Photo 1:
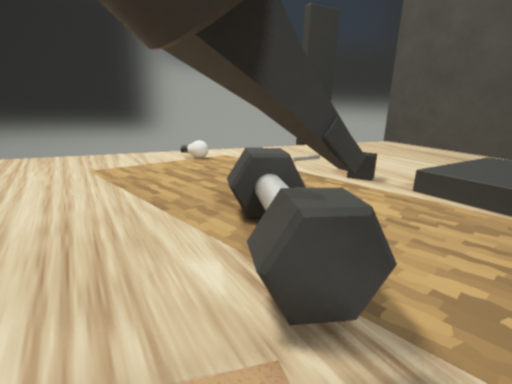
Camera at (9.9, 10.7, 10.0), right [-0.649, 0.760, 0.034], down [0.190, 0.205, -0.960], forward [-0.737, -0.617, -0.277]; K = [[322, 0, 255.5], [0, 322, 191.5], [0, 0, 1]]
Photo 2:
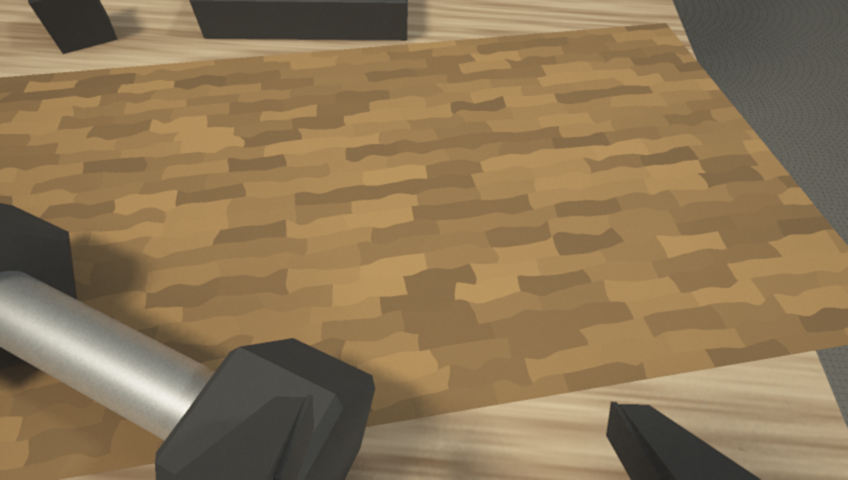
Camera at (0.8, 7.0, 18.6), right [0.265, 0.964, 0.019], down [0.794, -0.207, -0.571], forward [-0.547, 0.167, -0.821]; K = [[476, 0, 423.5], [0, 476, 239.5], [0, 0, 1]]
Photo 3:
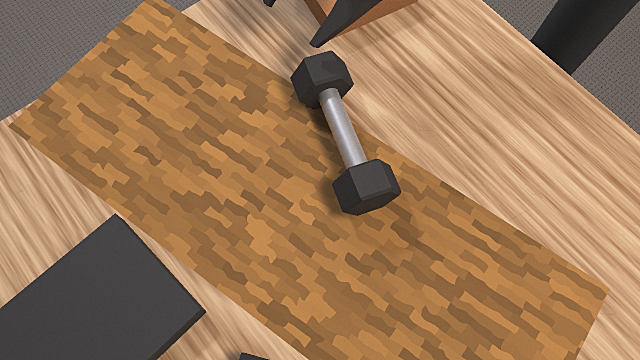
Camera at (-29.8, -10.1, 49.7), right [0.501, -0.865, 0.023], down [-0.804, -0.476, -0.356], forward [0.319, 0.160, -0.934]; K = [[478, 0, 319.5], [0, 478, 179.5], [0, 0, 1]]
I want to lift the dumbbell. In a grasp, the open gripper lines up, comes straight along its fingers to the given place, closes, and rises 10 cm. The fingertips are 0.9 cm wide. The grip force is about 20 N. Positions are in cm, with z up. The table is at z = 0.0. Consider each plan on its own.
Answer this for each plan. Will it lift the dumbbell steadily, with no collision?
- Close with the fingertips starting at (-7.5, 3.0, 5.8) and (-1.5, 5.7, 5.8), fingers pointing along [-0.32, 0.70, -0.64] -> No.
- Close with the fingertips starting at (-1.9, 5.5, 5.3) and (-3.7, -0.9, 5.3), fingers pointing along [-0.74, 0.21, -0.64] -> No.
